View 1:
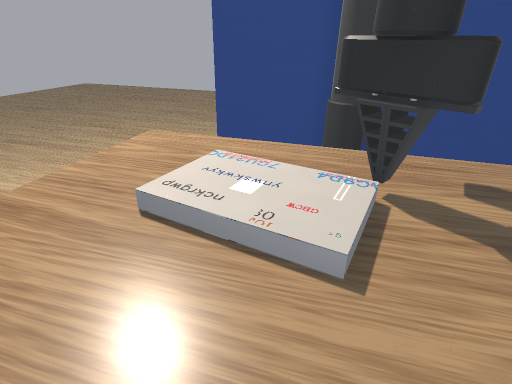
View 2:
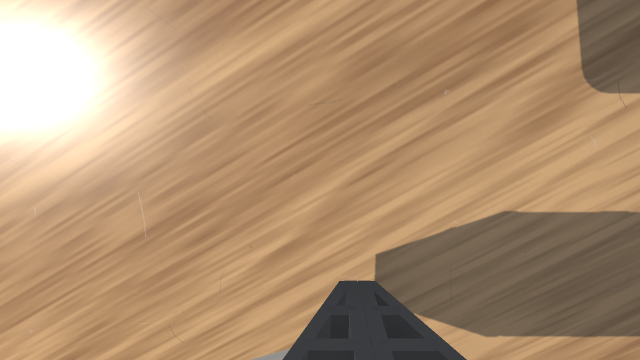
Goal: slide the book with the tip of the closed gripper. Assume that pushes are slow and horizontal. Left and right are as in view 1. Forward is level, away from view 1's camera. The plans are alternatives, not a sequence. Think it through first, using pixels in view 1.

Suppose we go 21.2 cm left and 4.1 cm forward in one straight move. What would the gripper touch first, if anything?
Path of the gripper's tip: [381, 179] to [179, 162]
Height above the table: 1.5 cm to 1.5 cm
After 3.0 cm, a finger hits the book at [352, 176].
Answer: The book

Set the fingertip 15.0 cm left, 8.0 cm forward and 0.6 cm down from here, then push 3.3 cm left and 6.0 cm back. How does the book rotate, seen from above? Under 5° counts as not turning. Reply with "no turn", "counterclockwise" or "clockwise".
Center of mass: [261, 195]
Path: [236, 156] to [202, 175]
Looking along the push, its line passes 7.7 cm right of the center of mass.
Pushing on the right turns it counterclockwise.
Answer: counterclockwise

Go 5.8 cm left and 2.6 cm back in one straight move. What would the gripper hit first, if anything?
Path of the gripper's tip: [381, 179] to [329, 190]
Height above the table: 1.5 cm to 1.5 cm
After 1.2 cm, a finger hits the book at [375, 181].
Answer: The book

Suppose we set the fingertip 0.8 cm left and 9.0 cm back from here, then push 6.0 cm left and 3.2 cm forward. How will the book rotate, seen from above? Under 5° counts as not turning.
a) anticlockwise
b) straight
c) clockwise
Center of mass: [261, 195]
Path: [415, 229] to [326, 207]
Looking along the push, its line passes 0.1 cm left of the center of mass.
That leaves almost no lever to turn it.
Answer: b

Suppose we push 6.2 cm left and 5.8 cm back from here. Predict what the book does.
Center of mass: [261, 195]
Path: [381, 179] to [332, 207]
Looking along the push, its line passes 6.2 cm left of the center of mass.
Pushing on the left turns it clockwise.
Answer: It slides, and turns clockwise by about 30° (seen from above).
